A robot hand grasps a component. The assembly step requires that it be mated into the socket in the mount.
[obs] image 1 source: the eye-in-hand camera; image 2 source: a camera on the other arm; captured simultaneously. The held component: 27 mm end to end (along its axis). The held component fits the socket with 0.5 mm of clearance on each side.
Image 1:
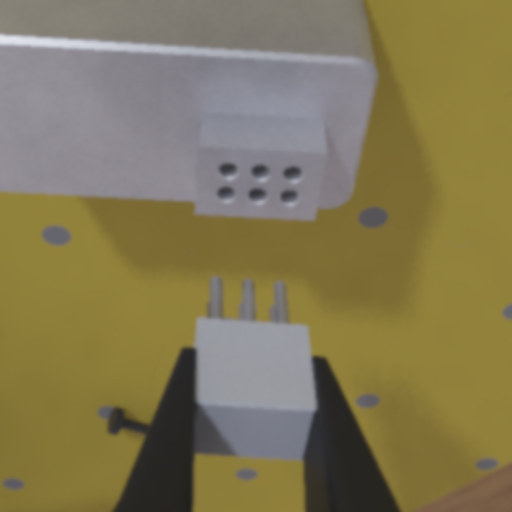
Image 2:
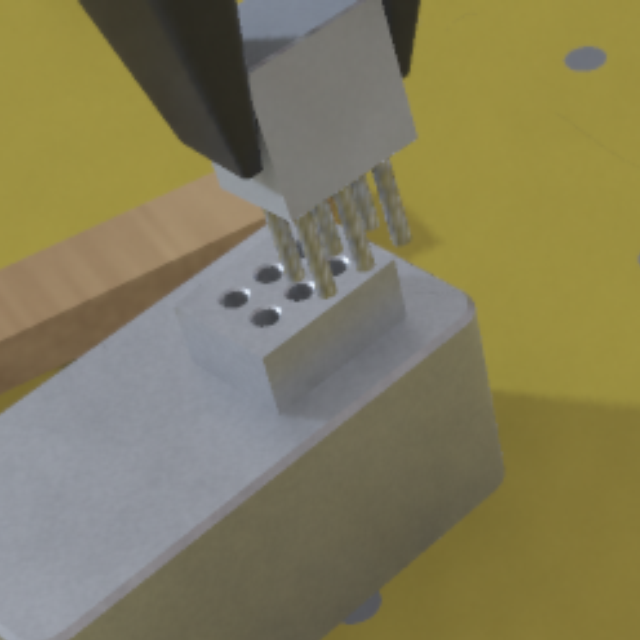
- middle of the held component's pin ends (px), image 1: (246, 295)
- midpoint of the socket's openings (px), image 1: (259, 184)
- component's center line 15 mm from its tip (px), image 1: (248, 366)
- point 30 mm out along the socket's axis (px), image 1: (264, 337)
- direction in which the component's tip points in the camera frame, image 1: [-0.01, -0.58, 0.81]
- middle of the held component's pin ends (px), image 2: (349, 258)
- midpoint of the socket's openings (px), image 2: (284, 281)
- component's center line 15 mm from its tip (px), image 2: (309, 129)
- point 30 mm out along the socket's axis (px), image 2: (218, 43)
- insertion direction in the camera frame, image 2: [0.09, 0.64, 0.76]
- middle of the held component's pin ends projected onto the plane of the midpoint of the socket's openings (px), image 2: (368, 338)
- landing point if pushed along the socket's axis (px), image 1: (245, 246)
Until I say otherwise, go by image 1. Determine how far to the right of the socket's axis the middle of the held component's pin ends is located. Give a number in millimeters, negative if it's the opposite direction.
-2.4
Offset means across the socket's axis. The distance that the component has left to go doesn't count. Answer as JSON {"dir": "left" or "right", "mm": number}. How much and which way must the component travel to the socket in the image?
{"dir": "right", "mm": 2.4}
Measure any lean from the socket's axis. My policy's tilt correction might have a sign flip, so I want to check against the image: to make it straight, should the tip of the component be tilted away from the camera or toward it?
The tip should be tilted toward the camera.
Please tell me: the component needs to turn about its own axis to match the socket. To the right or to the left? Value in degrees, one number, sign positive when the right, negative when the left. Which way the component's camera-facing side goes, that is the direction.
-2
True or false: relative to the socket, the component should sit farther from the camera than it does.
False
